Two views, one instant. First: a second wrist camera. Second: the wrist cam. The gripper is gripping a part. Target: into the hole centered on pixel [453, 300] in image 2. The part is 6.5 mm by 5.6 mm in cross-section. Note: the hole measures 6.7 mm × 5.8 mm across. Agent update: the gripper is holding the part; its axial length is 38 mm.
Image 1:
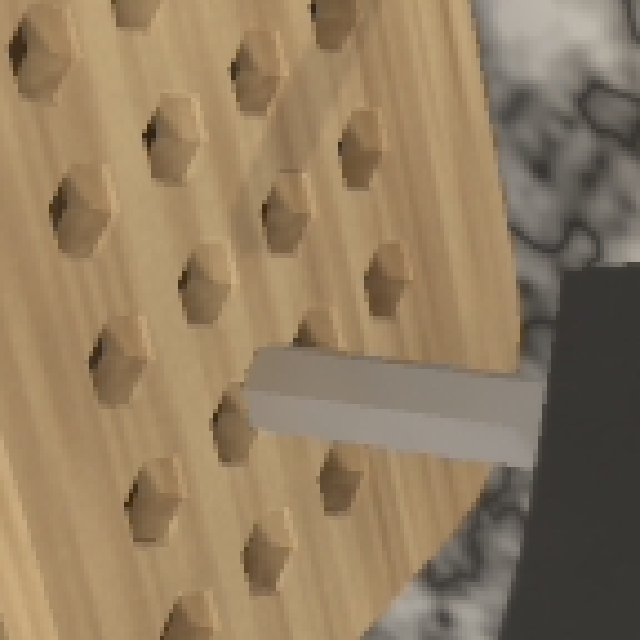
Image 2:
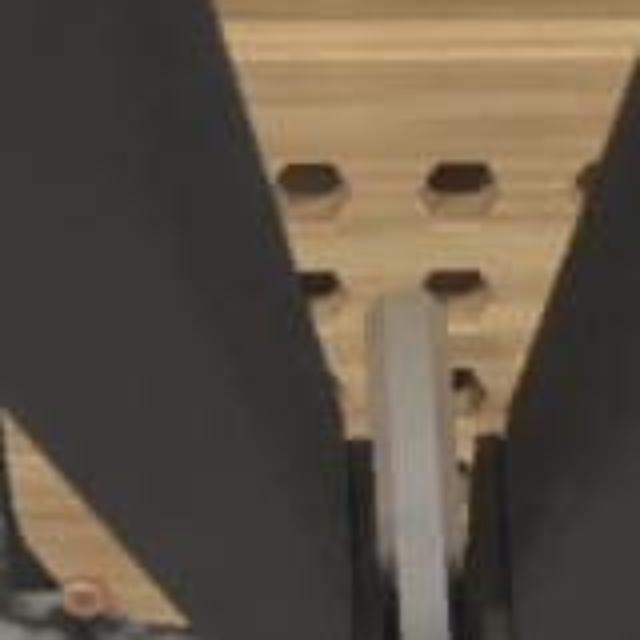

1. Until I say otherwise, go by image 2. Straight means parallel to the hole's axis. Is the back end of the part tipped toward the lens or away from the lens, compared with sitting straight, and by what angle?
Away from the lens, 2°
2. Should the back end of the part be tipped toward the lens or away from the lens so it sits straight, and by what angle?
Toward the lens, 2°
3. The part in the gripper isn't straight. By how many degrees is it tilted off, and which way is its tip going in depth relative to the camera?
2°, tip toward the camera
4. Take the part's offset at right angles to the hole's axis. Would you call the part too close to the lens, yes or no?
Yes
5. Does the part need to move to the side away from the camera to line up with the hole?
Yes
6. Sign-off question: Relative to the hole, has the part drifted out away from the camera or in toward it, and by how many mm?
In toward the camera, 5.2 mm
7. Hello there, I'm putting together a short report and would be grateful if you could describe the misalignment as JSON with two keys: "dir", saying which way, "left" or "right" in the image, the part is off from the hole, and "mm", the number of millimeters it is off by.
{"dir": "left", "mm": 3.9}
